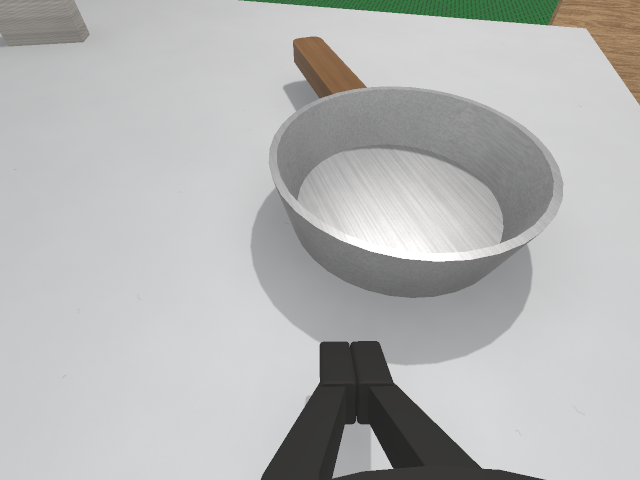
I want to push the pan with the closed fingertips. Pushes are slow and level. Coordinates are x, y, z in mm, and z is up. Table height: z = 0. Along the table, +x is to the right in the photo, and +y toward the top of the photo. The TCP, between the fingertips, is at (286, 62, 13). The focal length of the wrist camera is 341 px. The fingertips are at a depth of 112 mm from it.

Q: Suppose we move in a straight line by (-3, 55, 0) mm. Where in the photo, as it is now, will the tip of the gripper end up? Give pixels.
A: (335, 234)

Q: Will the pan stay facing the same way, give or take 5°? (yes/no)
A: no
